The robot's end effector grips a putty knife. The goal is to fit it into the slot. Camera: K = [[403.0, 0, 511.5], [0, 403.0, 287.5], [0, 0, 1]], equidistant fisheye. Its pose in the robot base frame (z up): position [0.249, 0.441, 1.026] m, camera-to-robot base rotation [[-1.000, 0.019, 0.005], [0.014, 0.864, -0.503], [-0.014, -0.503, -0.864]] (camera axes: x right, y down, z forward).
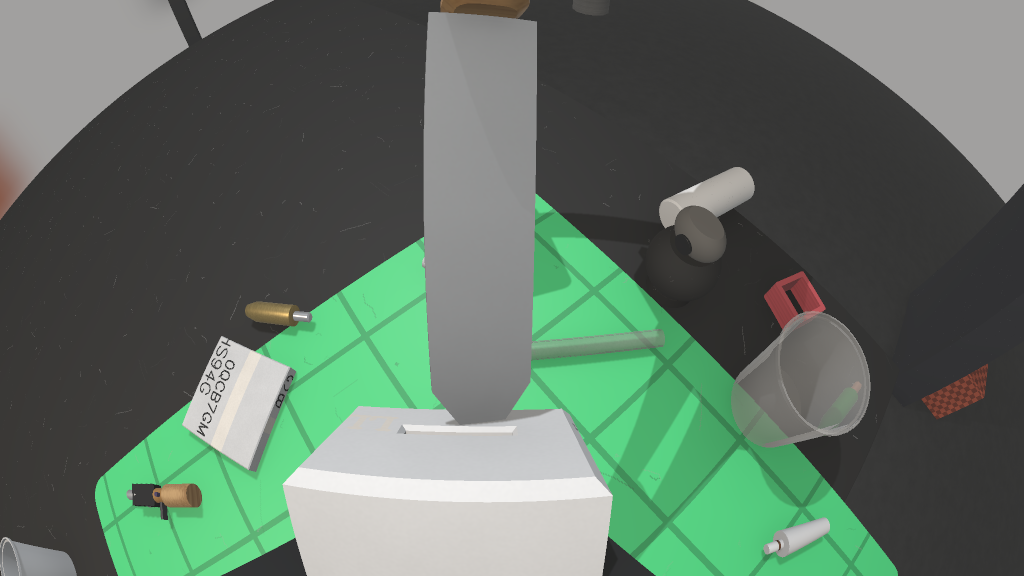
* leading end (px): (482, 421)
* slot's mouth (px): (457, 430)
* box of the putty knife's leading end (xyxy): [459, 417, 505, 425]
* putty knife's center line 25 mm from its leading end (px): (480, 299)
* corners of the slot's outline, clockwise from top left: (405, 426), (512, 427), (512, 433), (402, 431)
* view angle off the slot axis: 68°
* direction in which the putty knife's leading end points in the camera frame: [-0.01, 0.97, 0.24]
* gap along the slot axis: 0 mm
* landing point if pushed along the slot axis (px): (482, 423)
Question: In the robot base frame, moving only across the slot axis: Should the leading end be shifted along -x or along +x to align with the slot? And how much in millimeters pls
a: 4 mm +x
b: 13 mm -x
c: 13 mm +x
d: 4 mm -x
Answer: a
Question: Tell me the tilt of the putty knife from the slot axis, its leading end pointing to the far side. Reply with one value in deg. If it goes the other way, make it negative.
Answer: 12
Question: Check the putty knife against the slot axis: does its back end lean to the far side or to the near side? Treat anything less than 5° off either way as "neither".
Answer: near side
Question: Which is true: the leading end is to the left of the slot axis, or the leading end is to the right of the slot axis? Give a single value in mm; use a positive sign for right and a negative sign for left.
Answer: 5
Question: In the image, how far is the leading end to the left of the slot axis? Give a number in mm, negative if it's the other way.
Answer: -5
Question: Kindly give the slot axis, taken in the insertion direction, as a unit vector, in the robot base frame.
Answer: [0.02, 0.84, -0.54]
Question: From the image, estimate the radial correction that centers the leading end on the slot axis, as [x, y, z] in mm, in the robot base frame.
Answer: [4.4, 2.1, 3.5]
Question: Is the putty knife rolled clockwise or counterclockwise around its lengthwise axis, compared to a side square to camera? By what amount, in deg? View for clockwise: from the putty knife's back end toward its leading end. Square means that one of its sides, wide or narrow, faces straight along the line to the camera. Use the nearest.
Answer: counterclockwise, 12°
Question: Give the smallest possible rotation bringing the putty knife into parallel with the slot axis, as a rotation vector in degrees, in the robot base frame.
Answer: [12, 0, 1]
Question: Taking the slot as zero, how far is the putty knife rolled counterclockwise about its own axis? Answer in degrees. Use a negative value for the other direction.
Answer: 14
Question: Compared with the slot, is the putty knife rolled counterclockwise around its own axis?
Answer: yes
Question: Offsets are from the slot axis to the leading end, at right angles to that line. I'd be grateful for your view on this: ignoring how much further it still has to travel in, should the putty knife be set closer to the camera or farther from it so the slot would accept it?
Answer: closer
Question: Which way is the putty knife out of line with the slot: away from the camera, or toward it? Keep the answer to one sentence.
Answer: It is out of line away from the camera.
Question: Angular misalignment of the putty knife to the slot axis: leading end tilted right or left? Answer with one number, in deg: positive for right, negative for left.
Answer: 1
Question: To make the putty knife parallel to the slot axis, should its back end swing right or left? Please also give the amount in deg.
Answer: right, 1°
